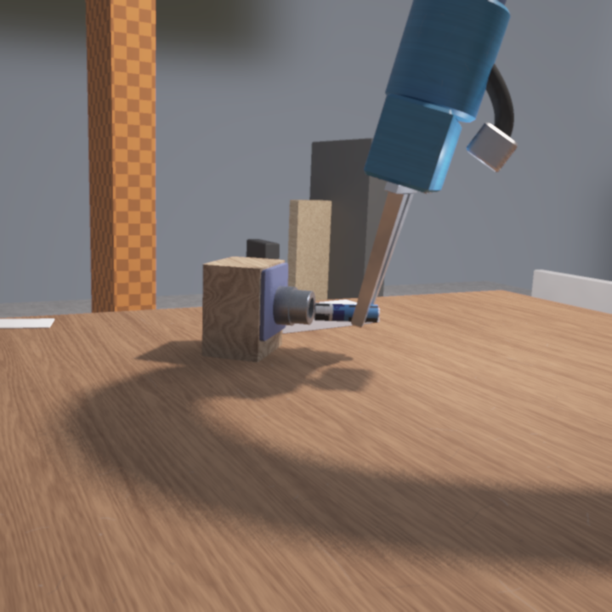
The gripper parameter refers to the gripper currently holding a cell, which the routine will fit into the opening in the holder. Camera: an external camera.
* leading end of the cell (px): x=314, y=311
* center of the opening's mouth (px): x=311, y=308
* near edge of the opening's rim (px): x=308, y=307
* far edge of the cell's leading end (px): x=314, y=311
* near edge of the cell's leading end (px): x=315, y=311
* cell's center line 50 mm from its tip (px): x=377, y=313
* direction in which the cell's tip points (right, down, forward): [-1.00, -0.04, -0.04]
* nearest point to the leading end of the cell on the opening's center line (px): x=314, y=308
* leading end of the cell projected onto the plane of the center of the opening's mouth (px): x=311, y=311
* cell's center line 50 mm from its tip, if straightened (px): x=377, y=317
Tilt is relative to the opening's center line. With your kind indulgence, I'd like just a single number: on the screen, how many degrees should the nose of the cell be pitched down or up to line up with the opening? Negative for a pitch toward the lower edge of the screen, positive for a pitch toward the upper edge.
+3°
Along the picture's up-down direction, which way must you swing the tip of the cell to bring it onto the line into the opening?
Upward
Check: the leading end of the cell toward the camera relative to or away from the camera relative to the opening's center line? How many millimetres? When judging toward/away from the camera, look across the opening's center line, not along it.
Can't tell exactly from this view: probably between 10.0 mm toward and 4.0 mm away. I'd look again from closer, or from another side.
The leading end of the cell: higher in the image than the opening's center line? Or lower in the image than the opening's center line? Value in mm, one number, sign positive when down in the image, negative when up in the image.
2.6
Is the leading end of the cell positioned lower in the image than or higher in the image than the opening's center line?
lower
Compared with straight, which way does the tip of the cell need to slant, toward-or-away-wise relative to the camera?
Away from the camera
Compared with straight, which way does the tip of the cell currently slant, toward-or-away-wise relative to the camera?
Toward the camera
